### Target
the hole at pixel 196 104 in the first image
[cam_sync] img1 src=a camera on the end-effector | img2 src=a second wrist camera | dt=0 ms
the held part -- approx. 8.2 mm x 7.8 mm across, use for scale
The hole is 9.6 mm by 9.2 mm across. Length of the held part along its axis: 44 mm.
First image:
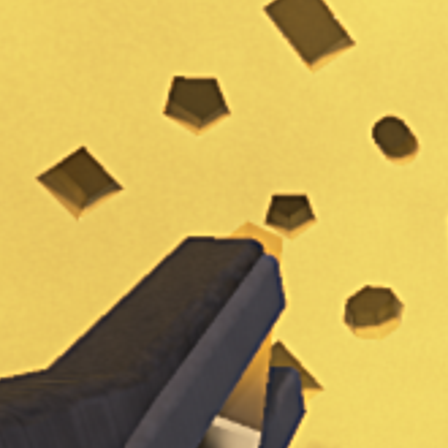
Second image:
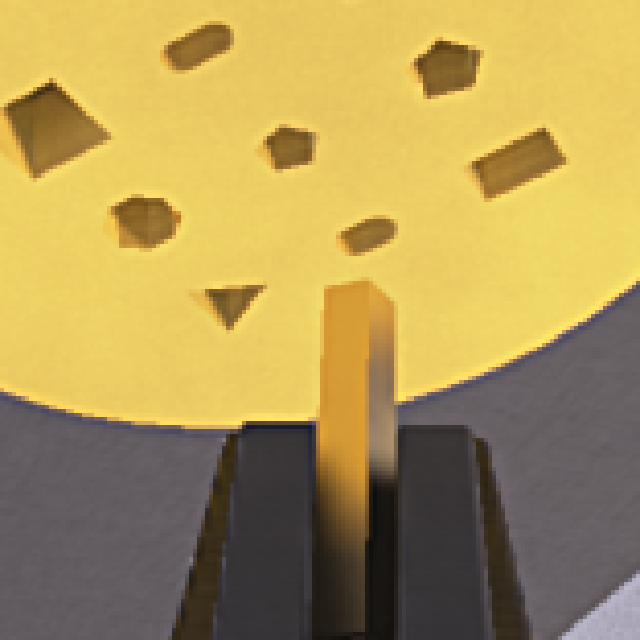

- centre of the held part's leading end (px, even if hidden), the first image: [253, 247]
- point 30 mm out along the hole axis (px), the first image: [186, 142]
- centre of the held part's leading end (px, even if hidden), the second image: [356, 300]
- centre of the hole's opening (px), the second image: [445, 69]
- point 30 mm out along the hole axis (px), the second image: [500, 261]
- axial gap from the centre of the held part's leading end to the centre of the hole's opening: 28.8 mm
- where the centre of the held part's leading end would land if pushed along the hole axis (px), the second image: [319, 115]
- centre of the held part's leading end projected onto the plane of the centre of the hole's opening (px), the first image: [252, 195]
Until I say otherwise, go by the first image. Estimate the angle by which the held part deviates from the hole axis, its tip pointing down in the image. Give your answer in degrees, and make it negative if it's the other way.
-10
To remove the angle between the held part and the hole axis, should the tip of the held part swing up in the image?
no
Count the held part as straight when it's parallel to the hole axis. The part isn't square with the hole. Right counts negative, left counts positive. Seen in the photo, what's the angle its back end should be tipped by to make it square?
-6°
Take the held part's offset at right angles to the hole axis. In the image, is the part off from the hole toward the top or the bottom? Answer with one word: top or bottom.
bottom
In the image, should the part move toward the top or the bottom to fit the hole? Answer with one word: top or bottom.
top
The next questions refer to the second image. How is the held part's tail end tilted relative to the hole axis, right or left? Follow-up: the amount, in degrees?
8° left
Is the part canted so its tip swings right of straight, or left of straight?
Right
